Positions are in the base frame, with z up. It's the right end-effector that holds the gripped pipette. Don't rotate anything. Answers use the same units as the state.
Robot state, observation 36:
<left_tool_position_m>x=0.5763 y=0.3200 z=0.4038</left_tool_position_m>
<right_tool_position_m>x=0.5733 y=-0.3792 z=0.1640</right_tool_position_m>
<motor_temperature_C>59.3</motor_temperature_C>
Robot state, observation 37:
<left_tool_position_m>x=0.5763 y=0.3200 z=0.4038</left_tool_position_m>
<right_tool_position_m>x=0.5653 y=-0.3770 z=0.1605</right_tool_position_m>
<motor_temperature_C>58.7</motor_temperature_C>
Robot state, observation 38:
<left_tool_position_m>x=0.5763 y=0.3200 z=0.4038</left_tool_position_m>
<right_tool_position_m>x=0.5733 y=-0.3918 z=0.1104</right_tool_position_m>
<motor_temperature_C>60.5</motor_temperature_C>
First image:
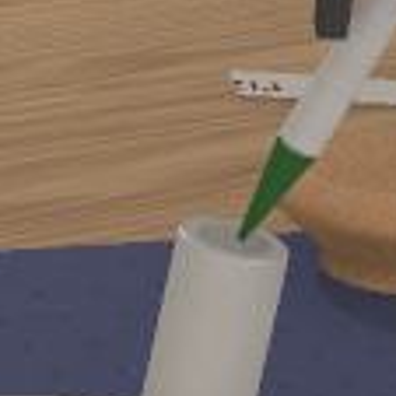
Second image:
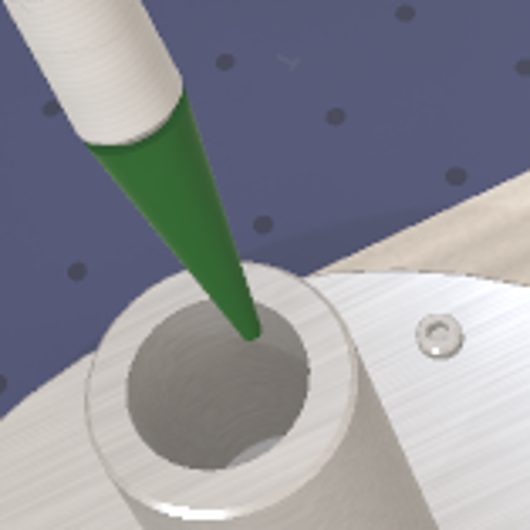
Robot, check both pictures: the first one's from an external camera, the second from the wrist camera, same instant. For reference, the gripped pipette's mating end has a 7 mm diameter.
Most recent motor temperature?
60.5 C
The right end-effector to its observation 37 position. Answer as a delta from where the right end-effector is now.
x=-0.0080 y=0.0148 z=0.0501
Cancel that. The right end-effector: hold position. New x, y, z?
x=0.5733 y=-0.3918 z=0.1104
